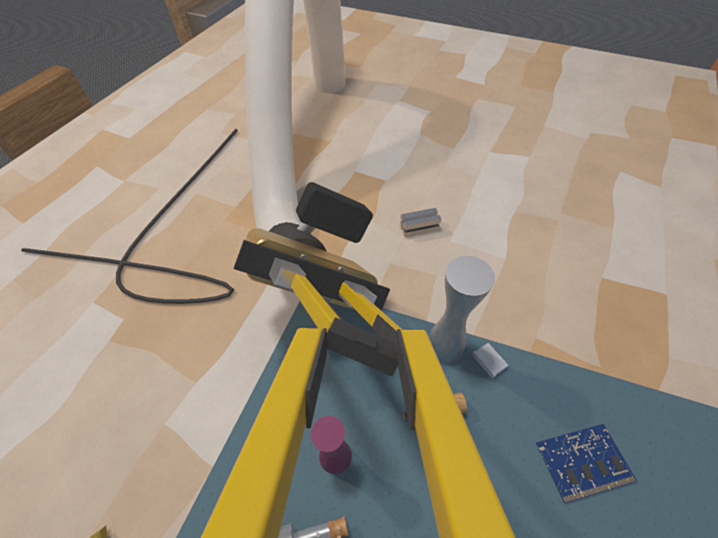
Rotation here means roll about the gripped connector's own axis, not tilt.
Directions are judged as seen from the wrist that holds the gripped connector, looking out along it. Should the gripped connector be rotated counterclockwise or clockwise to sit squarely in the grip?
counterclockwise
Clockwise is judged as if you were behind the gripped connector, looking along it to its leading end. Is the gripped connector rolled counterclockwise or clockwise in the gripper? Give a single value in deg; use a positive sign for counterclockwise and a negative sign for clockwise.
-23
